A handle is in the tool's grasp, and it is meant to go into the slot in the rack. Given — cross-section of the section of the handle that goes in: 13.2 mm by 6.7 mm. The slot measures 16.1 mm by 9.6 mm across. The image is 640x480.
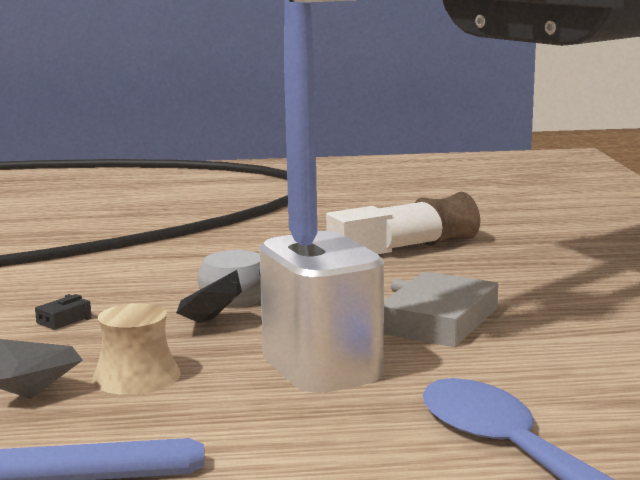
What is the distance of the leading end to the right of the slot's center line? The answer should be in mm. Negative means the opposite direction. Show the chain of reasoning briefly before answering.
Leading end at (303, 242), slot at (306, 249)
Gap along the axis ≈ 2.7 mm
Pushed straight in, it lands at (303, 249)
Its miss has a component of 3.2 px to the left
Scale that way ≈ 3.05 px/mm
Offset = 3.2 / 3.05 = 1.0 mm
So: -1.0

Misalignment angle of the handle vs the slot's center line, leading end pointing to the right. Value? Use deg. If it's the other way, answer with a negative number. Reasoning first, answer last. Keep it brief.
Leading end at (303, 242)
50 mm back along its center line: (299, 89)
If it were straight, that would be at (300, 89)
The difference has a component of 0.7 px to the left
At about 3.19 px/mm, that's 0.7 / 3.19 = 0.2 mm
Its rear end leans asin(0.2 / 50) = 0° that way
So: 0

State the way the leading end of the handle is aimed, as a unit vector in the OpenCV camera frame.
[0.02, 0.96, 0.28]

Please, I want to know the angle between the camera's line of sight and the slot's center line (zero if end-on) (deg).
73
